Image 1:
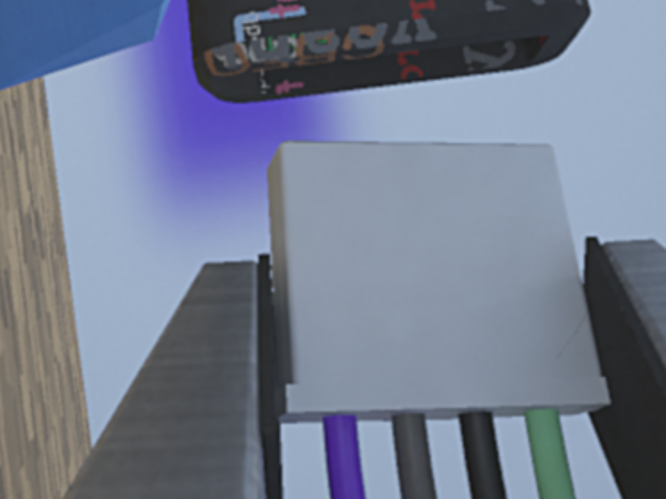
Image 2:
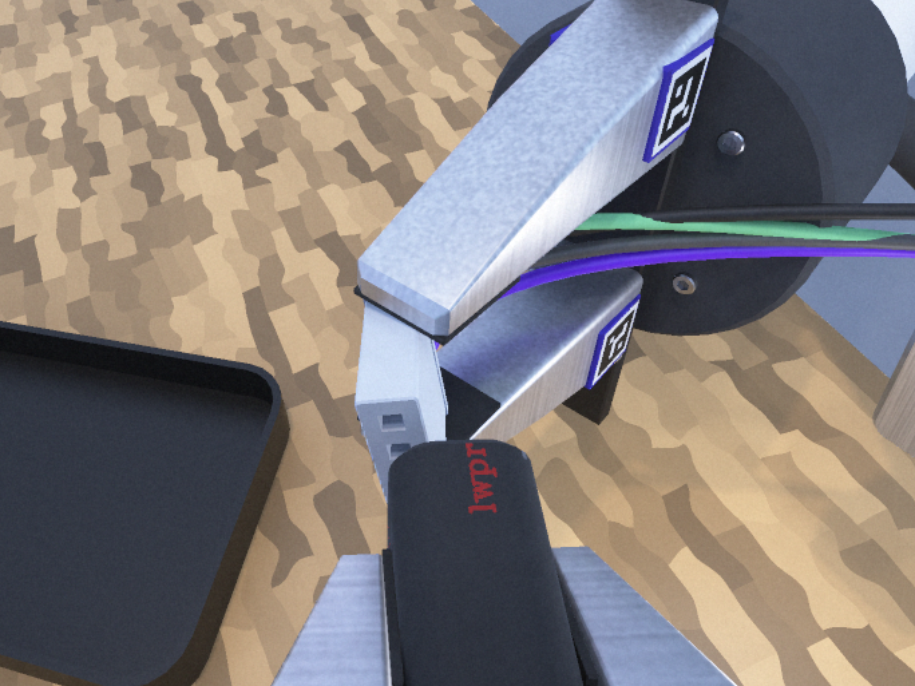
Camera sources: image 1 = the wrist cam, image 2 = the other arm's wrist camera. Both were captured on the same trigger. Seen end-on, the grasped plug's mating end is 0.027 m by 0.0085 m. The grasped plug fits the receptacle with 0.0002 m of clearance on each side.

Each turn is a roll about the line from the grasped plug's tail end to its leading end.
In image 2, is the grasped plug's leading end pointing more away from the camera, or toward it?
toward
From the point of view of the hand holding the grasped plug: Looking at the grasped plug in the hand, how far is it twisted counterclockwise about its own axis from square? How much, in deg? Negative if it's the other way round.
-11
